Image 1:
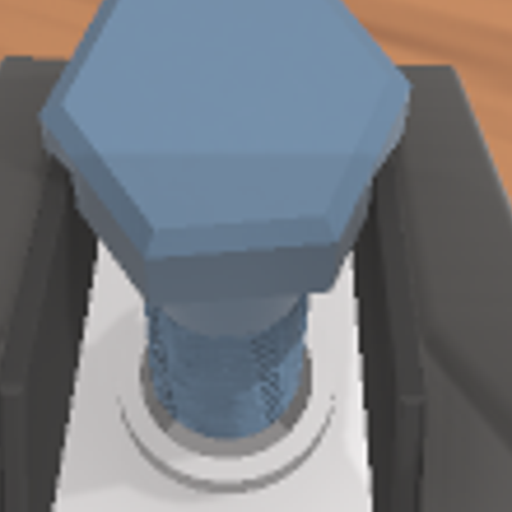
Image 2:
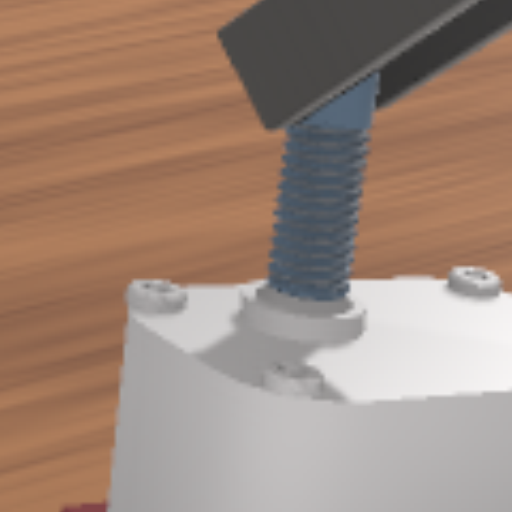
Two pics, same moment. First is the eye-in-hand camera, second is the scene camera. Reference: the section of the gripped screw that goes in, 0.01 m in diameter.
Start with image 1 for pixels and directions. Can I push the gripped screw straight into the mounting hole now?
Yes. It's lined up and straight, so guide it straight in.
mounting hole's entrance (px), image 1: [226, 374]
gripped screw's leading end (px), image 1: [226, 369]
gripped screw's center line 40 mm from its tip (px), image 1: [225, 106]
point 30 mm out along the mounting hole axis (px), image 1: [224, 195]
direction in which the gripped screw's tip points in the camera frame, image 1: [0.01, 0.46, 0.89]
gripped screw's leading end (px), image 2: [307, 288]
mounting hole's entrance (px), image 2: [304, 298]
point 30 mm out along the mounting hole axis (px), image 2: [338, 42]
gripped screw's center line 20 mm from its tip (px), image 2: [329, 118]
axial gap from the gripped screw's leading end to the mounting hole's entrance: 1.3 mm
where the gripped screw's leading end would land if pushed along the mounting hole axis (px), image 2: [305, 299]
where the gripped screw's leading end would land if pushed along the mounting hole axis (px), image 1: [226, 376]
